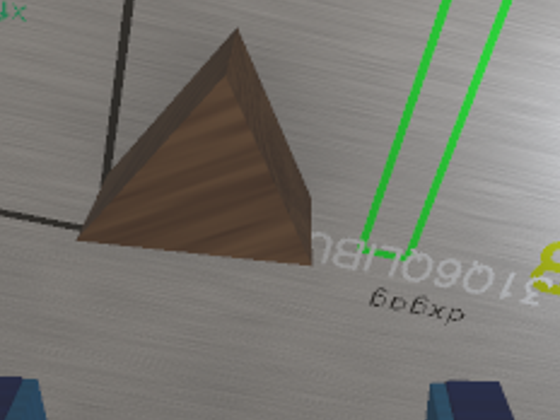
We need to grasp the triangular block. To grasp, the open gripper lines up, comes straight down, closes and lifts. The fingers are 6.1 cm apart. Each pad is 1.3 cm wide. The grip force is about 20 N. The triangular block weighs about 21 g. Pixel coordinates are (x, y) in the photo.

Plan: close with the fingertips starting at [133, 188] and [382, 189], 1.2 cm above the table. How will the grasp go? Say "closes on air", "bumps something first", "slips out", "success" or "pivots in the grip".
bumps something first
